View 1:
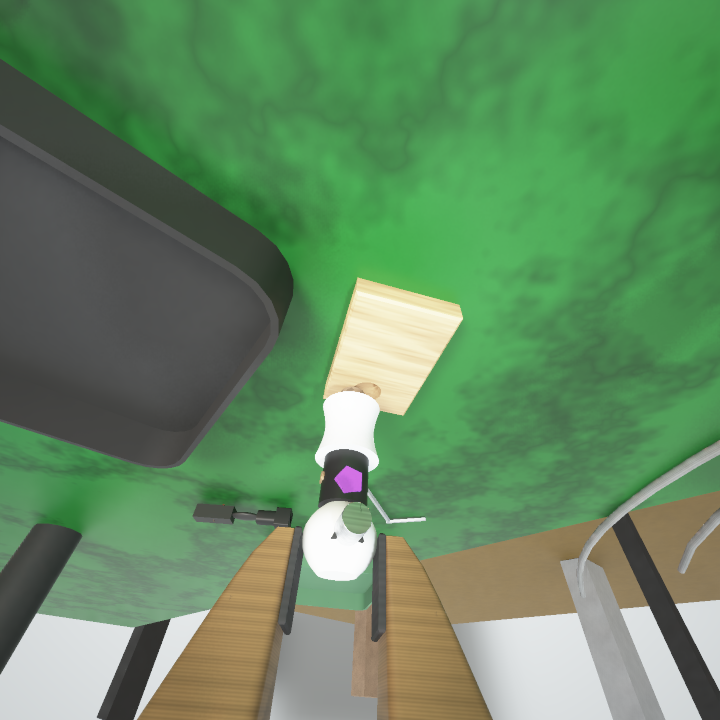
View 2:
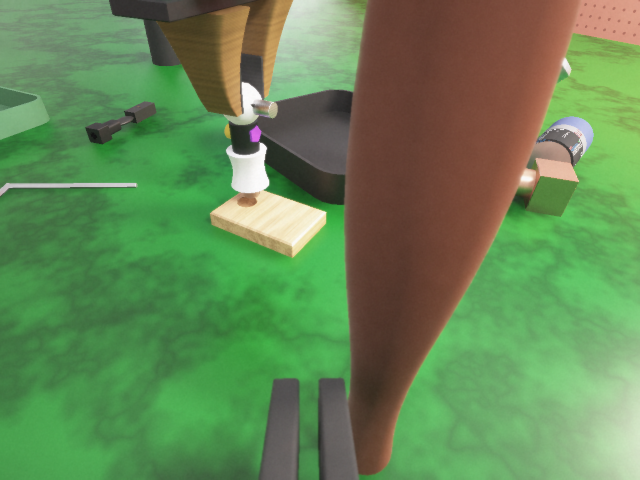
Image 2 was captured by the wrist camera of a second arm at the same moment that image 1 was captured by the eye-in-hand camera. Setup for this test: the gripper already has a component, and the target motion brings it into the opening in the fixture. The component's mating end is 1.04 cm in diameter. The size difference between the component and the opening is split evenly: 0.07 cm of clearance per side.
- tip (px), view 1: [352, 394]
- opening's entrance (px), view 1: [366, 392]
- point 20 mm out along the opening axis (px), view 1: [364, 432]
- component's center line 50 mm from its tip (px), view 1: [341, 521]
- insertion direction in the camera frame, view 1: [0.05, -0.70, 0.72]
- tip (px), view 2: [251, 194]
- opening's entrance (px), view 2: [247, 201]
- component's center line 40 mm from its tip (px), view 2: [244, 131]
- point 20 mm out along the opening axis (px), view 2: [244, 172]
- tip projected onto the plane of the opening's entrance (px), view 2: [251, 197]
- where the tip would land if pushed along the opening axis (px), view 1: [353, 390]
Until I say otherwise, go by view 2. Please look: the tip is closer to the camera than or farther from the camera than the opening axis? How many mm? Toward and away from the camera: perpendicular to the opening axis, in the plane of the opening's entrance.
farther, 4.9 mm
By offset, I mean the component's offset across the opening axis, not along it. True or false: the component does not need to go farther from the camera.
True
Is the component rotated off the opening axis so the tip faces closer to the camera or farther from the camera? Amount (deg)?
closer, 1 degree
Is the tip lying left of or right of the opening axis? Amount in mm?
right, 3.2 mm
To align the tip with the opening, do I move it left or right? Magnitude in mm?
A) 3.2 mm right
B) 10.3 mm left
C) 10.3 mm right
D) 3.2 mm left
D
